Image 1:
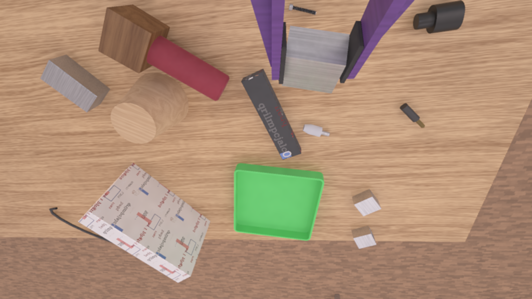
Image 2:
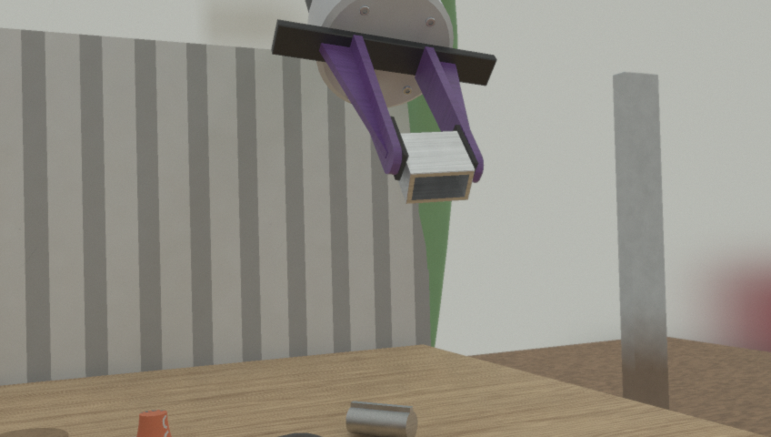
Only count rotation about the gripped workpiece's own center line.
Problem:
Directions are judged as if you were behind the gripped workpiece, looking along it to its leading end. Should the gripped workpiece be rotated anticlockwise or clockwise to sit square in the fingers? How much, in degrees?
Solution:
11 degrees anticlockwise
